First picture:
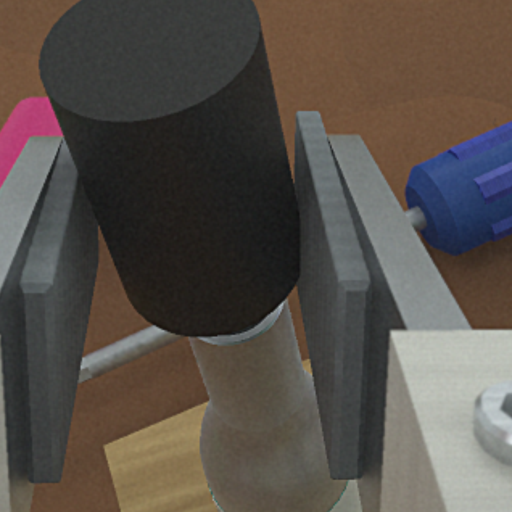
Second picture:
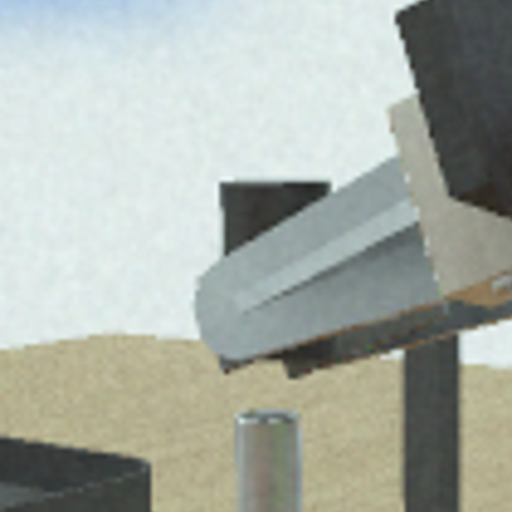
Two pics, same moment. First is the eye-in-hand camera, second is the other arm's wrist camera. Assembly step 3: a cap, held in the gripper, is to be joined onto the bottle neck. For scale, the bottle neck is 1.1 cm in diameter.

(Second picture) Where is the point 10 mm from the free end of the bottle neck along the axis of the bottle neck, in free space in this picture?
[265, 354]
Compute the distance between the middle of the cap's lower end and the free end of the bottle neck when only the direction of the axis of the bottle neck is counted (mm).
10.0 mm
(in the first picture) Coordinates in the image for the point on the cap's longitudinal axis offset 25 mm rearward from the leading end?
[155, 63]
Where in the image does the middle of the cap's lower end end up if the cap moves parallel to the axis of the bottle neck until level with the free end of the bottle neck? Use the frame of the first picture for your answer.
[231, 317]
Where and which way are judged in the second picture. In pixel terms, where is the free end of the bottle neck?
[267, 414]
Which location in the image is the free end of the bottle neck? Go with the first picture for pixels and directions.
[231, 296]
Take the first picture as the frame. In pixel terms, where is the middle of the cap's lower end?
[213, 256]
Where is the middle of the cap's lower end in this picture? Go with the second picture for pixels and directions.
[278, 354]
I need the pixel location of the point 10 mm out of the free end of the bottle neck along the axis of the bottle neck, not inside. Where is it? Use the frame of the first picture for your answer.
[213, 235]
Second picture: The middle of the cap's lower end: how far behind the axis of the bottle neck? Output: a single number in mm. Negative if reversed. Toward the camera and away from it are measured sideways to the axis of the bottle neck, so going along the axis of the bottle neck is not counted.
-1.3
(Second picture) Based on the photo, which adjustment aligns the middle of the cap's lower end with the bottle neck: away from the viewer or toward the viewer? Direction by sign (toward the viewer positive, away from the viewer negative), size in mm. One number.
-1.3
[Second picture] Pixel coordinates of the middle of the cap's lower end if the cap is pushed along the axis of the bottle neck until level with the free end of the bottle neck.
[280, 415]
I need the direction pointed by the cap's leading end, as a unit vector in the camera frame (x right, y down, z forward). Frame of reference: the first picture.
[0.18, 0.77, 0.61]
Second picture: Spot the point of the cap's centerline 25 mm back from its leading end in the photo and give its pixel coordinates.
[275, 198]
